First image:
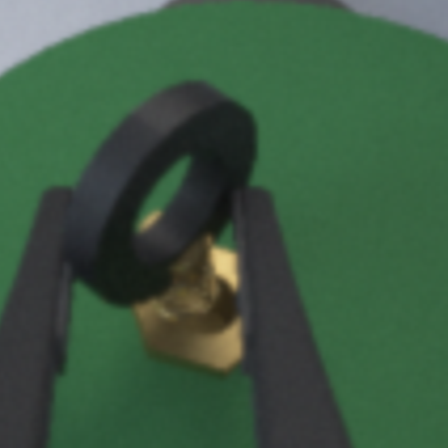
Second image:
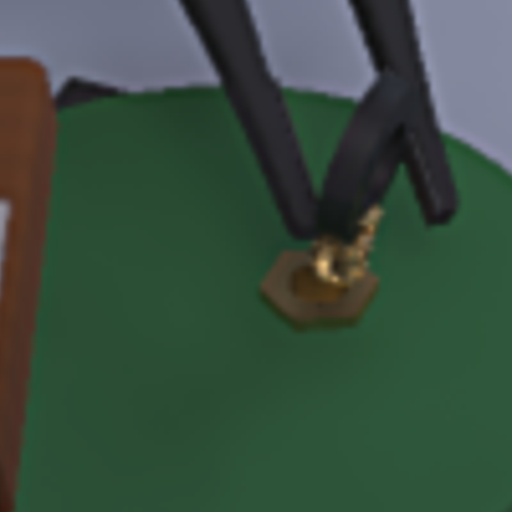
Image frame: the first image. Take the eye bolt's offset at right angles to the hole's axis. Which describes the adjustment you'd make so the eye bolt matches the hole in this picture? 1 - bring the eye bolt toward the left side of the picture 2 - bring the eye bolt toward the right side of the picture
2
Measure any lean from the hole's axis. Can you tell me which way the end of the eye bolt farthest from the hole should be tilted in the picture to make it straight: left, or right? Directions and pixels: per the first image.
Right
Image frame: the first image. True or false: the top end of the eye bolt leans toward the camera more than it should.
True
